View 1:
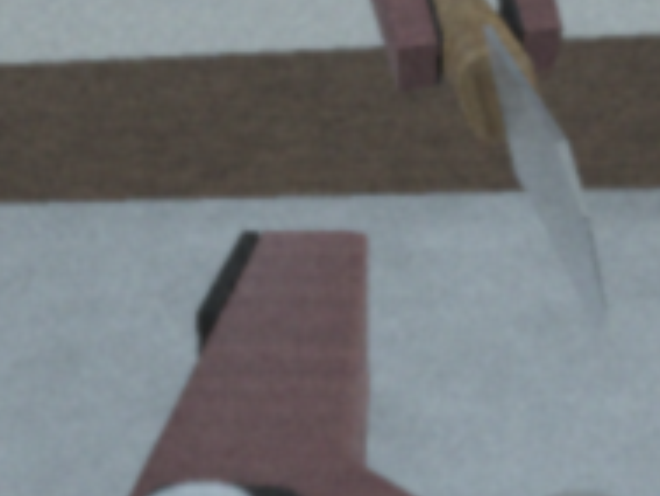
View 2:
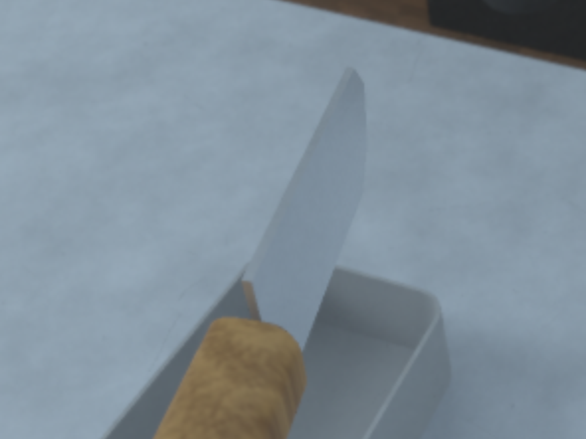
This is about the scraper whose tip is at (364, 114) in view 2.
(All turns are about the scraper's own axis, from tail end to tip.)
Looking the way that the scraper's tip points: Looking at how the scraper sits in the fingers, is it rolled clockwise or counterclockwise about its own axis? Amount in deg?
Clockwise, 9 degrees

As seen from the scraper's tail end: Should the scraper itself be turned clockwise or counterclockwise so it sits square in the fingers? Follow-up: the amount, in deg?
Counterclockwise, 9 degrees

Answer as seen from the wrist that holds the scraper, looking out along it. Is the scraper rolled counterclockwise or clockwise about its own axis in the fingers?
Clockwise

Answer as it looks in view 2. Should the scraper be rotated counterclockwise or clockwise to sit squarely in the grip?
Counterclockwise
